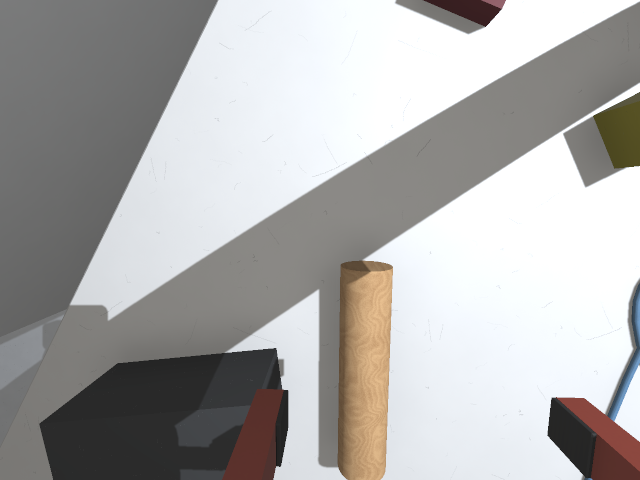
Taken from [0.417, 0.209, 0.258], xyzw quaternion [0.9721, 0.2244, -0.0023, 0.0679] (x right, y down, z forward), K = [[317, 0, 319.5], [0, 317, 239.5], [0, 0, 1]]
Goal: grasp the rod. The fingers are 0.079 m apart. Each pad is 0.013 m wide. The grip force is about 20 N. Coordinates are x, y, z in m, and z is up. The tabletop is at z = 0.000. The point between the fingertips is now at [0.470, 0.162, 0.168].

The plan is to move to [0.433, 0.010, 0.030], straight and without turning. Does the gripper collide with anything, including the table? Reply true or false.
true

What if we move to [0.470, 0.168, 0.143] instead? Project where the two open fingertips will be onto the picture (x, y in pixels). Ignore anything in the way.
[303, 354] and [513, 359]

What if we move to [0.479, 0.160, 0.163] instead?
[315, 417] and [563, 425]

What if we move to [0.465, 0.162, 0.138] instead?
[288, 355] and [488, 360]

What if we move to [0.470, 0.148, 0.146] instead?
[281, 400] and [490, 406]

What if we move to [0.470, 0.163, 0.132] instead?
[301, 350] and [491, 354]

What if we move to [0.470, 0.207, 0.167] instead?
[353, 280] and [630, 284]
